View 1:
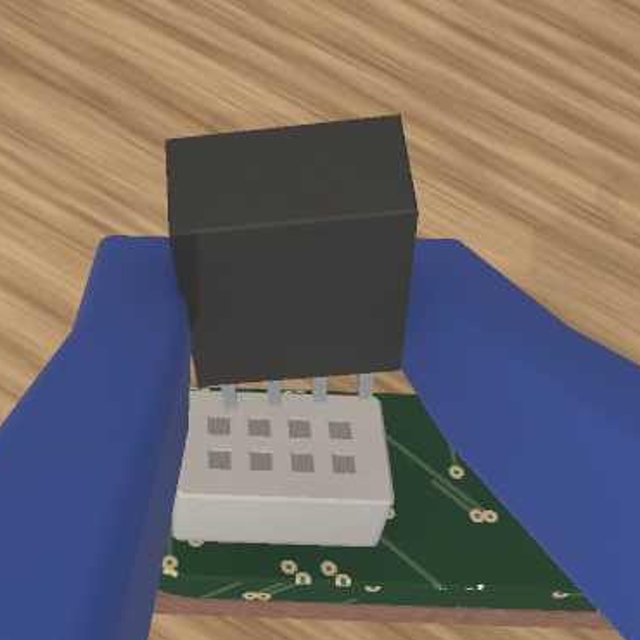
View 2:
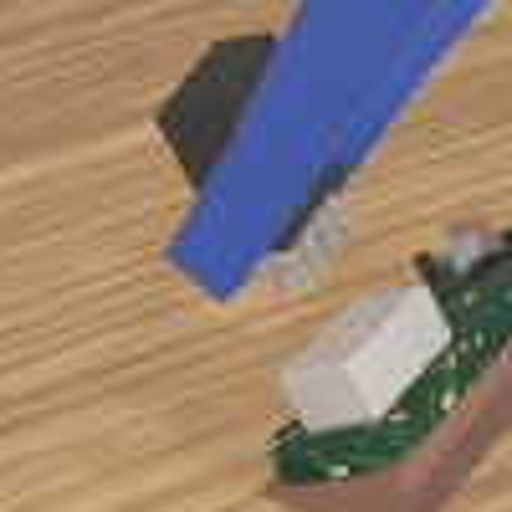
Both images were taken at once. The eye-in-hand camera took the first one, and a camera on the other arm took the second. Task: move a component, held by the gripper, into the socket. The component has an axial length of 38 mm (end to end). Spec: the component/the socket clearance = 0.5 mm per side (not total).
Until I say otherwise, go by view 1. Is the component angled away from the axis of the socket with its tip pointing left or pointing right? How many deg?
7 degrees right
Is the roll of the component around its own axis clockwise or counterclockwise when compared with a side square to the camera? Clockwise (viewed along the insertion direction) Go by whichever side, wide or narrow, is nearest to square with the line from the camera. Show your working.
Across its tip, its midline runs from [223, 384] to [368, 372]
Square to the camera, that would run from [222, 381] to [368, 376]
So it's rolled about 3° counterclockwise
Answer: Counterclockwise
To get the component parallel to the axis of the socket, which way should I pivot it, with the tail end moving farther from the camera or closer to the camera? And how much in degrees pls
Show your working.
Tip at [295, 378]
30 mm back along its center line: [288, 223]
If it were straight, that would be at [335, 188]
The difference has a component of 38.1 px closer to the camera
At about 7.26 px/mm, that's 38.1 / 7.26 = 5.2 mm
Its tail end leans asin(5.2 / 30) = 10° that way, so its tip points farther from the camera
Answer: 10 degrees farther
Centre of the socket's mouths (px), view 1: [281, 443]
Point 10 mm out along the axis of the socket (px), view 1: [291, 395]
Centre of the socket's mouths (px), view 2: [351, 328]
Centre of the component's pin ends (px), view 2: [314, 262]
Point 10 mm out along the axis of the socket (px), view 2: [324, 276]
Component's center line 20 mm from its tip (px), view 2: [262, 162]
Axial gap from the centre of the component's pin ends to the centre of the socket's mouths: 12.8 mm
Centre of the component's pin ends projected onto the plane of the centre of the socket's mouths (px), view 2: [350, 329]
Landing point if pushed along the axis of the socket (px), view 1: [282, 441]
